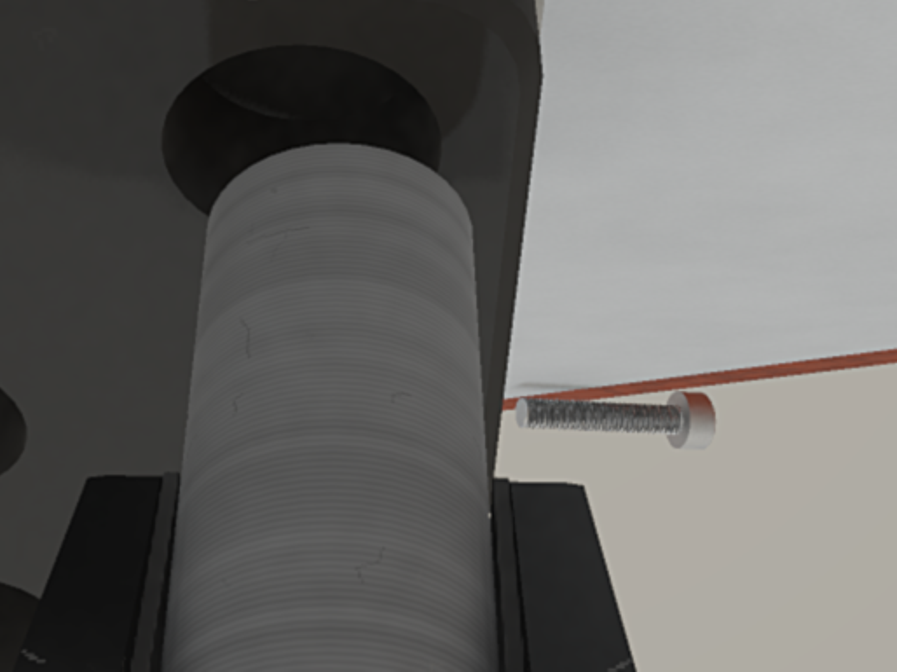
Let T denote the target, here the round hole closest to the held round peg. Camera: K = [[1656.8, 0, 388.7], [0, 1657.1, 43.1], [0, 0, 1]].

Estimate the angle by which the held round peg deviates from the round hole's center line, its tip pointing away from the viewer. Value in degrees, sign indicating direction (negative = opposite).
1
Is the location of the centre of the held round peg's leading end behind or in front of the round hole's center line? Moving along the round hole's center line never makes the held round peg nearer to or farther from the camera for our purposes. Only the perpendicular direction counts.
behind
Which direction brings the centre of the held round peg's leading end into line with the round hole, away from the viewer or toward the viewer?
toward
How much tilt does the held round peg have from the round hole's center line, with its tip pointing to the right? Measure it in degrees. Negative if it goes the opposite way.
0
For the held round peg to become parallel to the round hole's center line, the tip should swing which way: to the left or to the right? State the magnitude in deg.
0 degrees
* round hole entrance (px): (302, 149)
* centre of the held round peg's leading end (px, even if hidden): (340, 221)
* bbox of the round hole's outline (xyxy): [161, 45, 441, 242]
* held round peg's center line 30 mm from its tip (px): (333, 561)
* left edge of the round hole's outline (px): (161, 146)
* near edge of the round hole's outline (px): (303, 44)
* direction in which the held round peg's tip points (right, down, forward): [-0.01, -0.64, 0.77]
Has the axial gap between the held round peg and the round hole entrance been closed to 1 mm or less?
no
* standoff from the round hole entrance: 6.5 mm
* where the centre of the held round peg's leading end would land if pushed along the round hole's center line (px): (341, 161)
